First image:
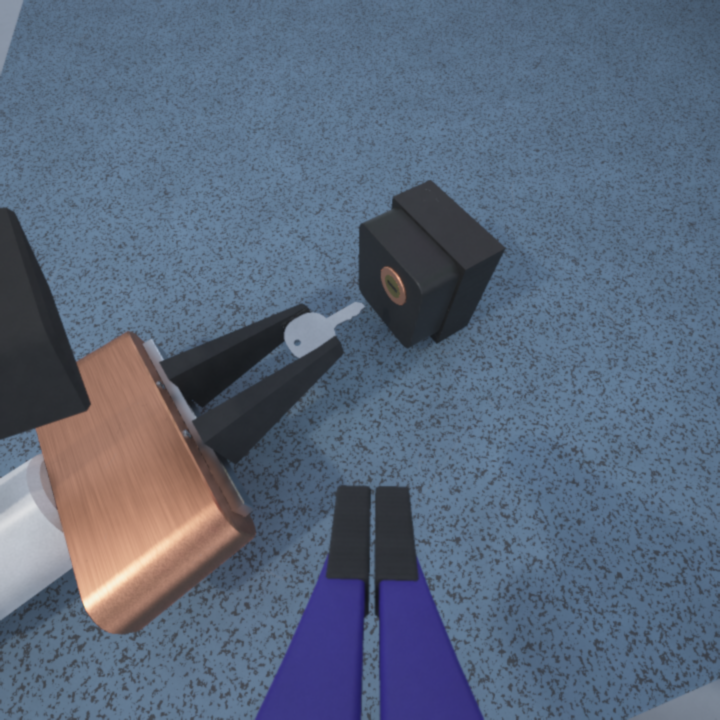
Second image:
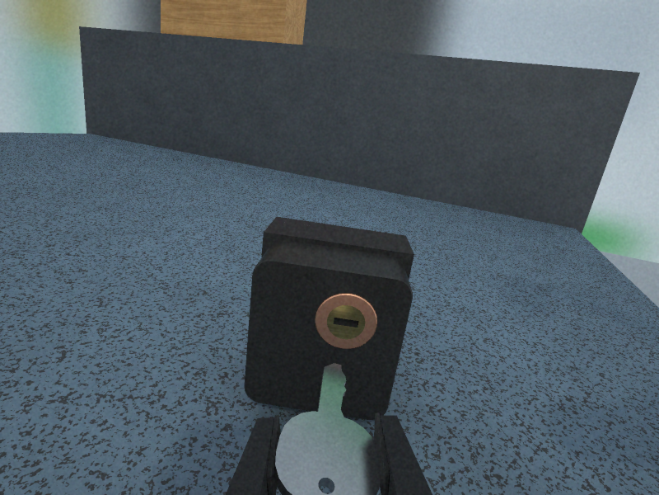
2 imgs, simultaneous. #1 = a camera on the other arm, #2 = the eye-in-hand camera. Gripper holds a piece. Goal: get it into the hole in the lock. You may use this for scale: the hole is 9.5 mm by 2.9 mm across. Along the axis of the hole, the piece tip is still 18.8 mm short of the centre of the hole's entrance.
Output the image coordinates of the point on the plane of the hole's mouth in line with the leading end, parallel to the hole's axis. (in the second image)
[339, 337]

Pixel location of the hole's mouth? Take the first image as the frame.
[392, 286]

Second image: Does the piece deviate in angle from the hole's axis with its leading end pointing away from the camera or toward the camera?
Toward

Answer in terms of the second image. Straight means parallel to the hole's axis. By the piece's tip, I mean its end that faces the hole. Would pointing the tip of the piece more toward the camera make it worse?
Yes

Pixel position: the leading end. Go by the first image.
[363, 305]

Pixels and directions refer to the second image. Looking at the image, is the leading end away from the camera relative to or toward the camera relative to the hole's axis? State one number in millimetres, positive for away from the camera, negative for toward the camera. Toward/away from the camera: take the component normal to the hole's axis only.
6.8

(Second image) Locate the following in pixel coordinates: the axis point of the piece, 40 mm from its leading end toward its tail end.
[326, 473]

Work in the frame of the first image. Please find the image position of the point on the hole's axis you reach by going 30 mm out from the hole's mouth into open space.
[348, 309]

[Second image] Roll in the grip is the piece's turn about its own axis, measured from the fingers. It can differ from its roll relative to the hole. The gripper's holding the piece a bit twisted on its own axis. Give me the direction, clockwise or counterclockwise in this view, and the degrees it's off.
Clockwise, 13.5°

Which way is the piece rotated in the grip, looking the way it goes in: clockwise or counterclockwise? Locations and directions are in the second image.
clockwise

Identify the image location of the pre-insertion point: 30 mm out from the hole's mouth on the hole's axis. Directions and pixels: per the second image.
[343, 370]

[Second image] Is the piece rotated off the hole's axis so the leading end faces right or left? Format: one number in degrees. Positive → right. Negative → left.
0.7

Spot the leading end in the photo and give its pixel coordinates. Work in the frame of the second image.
[336, 366]

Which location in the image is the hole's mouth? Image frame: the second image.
[346, 322]

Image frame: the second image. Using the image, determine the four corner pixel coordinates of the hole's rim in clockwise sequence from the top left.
[334, 317], [358, 321], [357, 327], [333, 323]

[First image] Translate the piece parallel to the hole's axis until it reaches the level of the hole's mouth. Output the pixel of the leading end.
[389, 292]

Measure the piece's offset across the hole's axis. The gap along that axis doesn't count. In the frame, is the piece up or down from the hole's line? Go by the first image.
It's down from the line in the frame.

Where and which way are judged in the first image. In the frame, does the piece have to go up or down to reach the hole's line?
It has to go up in the frame.
